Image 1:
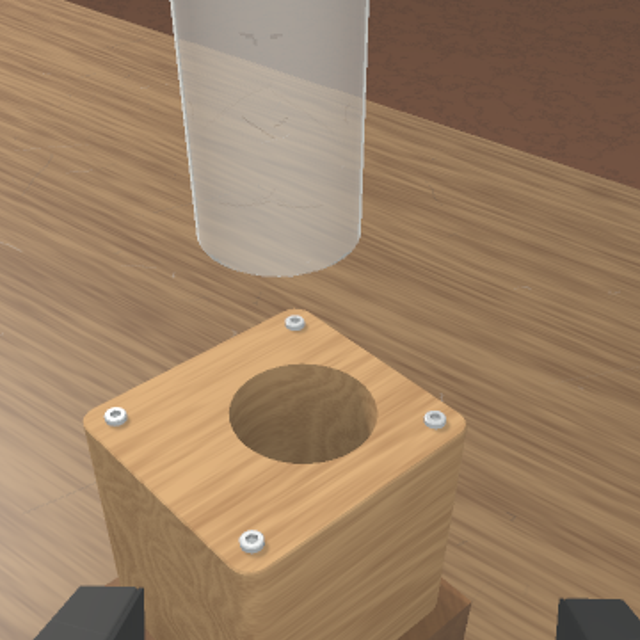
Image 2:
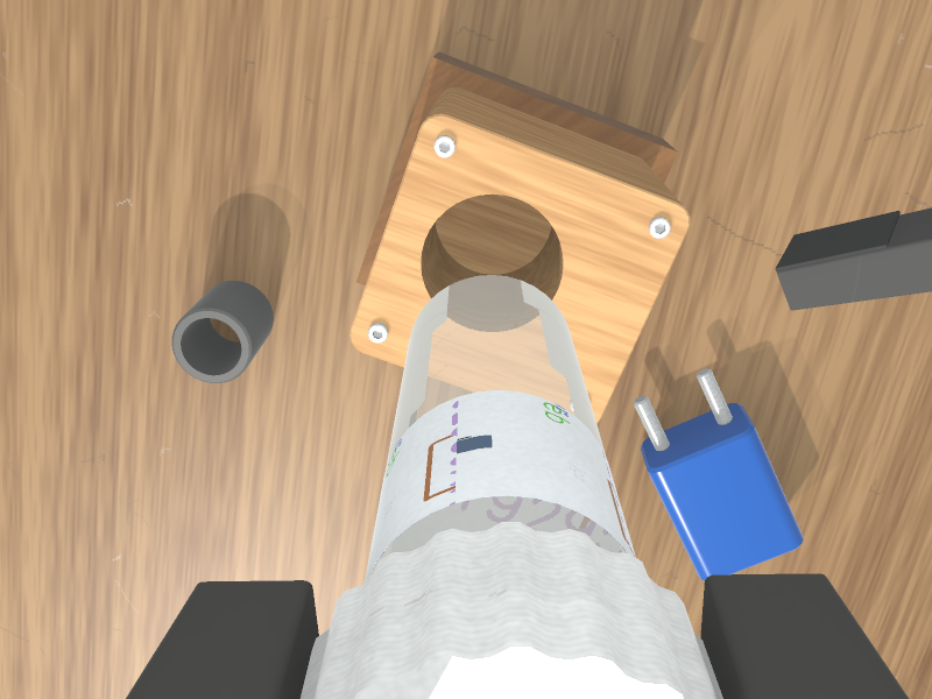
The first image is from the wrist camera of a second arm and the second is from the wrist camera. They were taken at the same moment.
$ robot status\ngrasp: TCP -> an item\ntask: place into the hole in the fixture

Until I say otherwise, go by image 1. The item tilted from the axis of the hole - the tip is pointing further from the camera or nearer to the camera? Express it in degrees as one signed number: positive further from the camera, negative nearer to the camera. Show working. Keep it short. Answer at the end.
If it were straight, the item would be seen about 59° from end-on
It's seen about 57° from end-on
Its back end leans 59 - 57 = 2° nearer to the camera, so its tip points further from the camera
=> 2
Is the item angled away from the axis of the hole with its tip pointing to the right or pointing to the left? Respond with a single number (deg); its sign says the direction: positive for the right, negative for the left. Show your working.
Tip at (279, 234)
30 mm back along its center line: (272, 45)
If it were straight, that would be at (275, 43)
The difference has a component of 3.5 px to the left
At about 7.3 px/mm, that's 3.5 / 7.3 = 0.5 mm
Its back end leans asin(0.5 / 30) = 1° that way, so its tip points to the right
=> 1
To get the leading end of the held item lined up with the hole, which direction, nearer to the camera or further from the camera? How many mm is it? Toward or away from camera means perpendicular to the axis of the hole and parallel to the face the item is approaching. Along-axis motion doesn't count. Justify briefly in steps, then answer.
Image 1: tip at (279, 234), hole at (303, 410)
Image 2: tip at (490, 351), hole at (491, 265)
Let g be the gap along the axis, d the offset away from image 1's camera, and s the offset to the right in image 1
s ≈ -3.9 mm
In image 1 it looks 28.4 mm out along the axis: 0.74 g + 0.67 d + 0.01 s = 28.4
In image 2 it looks 0.2 mm across the axis (right is positive): -0.86 d - 0.51 s = 0.2
Solving: g = 36.5 mm, d = 2.1 mm
=> nearer, 2.1 mm
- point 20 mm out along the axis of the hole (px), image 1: (303, 324)
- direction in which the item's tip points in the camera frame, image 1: [-0.01, 0.71, 0.70]
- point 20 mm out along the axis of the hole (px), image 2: (490, 295)
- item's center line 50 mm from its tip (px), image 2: (498, 510)
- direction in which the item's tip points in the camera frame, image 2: [0.01, -0.35, 0.94]
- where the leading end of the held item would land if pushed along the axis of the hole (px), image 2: (492, 286)
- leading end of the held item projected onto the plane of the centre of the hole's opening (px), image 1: (282, 403)
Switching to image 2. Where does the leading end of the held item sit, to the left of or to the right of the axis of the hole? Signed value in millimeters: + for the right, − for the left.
0.2
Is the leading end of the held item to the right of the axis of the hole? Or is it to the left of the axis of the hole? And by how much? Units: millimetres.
right, 0.2 mm
